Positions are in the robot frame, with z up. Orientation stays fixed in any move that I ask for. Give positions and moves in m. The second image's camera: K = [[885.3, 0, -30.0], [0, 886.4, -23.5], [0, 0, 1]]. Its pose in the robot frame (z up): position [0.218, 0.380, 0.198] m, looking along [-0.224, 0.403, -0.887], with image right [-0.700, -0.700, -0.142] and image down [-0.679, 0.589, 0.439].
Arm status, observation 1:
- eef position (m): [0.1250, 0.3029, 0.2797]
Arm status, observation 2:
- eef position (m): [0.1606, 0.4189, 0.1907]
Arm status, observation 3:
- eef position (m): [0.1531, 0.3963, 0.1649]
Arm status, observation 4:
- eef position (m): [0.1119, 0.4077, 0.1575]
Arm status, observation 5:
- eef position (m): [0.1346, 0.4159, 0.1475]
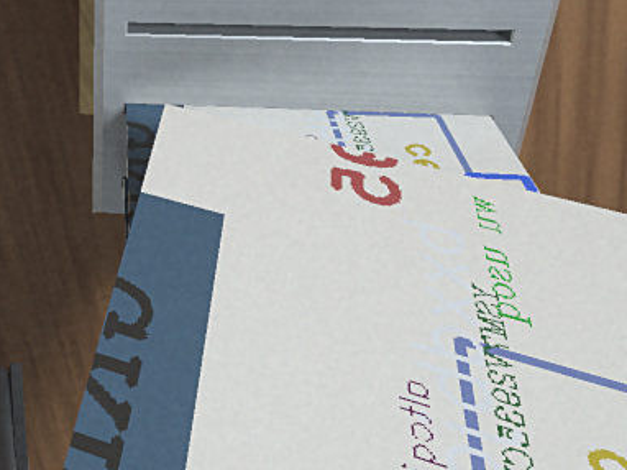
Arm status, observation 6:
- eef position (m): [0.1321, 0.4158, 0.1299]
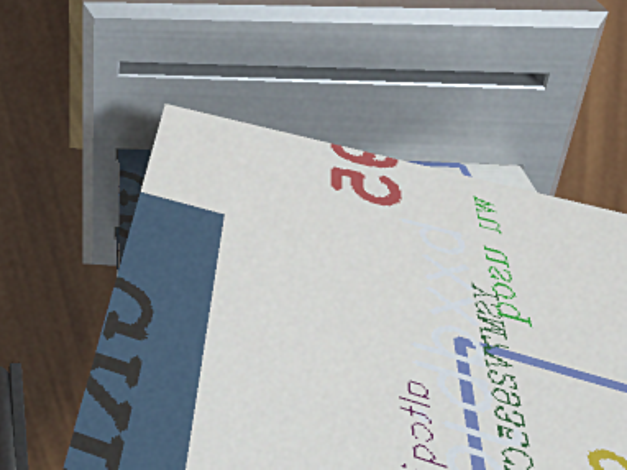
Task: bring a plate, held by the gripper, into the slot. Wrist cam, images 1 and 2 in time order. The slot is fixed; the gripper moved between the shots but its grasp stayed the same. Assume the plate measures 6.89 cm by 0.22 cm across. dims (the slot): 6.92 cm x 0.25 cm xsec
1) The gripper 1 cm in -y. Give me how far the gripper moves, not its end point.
[0.0000, -0.0100, 0.0000]
